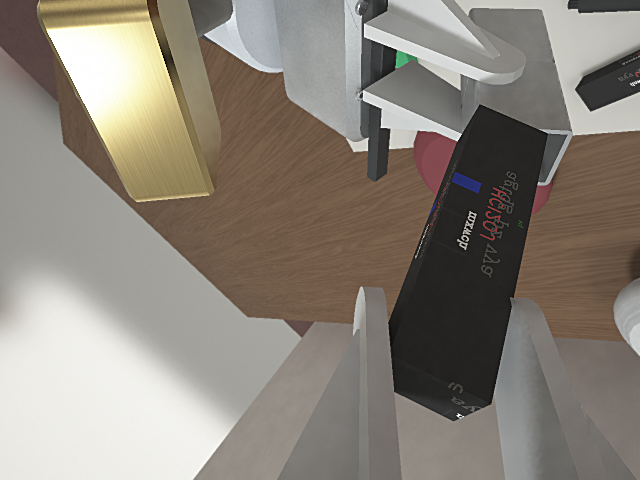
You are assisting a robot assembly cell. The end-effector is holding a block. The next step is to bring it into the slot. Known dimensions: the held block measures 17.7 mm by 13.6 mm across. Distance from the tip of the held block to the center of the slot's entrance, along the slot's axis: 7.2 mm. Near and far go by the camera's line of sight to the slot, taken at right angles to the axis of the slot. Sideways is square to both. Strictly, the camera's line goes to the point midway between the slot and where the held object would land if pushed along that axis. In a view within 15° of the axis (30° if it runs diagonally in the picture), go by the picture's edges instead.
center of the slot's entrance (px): [514, 157]
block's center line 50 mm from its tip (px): [452, 295]
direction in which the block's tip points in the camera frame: [0.40, -0.74, 0.54]
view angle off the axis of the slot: 43.6 degrees
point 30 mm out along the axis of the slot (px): [525, 241]
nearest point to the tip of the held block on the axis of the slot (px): [516, 175]
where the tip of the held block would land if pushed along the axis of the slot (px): [498, 119]

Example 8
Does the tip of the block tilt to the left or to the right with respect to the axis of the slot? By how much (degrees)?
right, 13.2 degrees

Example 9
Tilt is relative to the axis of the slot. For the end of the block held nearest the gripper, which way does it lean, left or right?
left

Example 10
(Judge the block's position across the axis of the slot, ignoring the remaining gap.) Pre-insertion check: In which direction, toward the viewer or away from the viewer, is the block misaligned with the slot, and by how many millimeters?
Toward the viewer, 14.6 mm

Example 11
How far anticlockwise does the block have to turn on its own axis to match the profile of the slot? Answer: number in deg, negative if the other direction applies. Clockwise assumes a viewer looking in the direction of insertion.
14.1

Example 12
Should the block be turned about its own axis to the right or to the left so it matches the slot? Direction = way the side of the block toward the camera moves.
left

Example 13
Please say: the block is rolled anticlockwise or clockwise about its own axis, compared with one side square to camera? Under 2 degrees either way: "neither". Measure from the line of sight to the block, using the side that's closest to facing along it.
clockwise

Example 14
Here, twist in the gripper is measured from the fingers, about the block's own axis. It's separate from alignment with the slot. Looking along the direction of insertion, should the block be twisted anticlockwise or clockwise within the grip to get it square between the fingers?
anticlockwise

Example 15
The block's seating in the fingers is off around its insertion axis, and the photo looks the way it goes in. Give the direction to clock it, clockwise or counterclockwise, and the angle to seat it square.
counterclockwise, 6.1°
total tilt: 14.3 degrees
